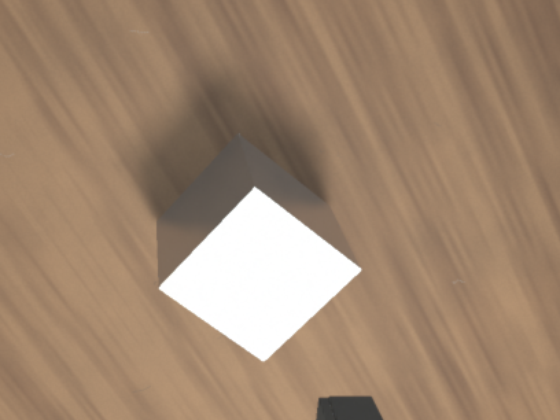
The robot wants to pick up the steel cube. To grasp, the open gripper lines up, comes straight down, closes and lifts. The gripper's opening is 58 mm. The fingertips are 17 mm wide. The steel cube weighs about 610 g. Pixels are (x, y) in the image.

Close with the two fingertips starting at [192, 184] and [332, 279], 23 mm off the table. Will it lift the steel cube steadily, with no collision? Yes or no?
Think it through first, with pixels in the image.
Way in: clear.
The fingers overlap it by 20 mm from their tips.
Width at the pads: 43 mm
Once gripped, the pads press on it head-on.
Weight: about 610 g
Center of mass: [250, 243], 6 mm horizontally from the middle of where it's gripped
The pads can hold that.
Answer: Yes
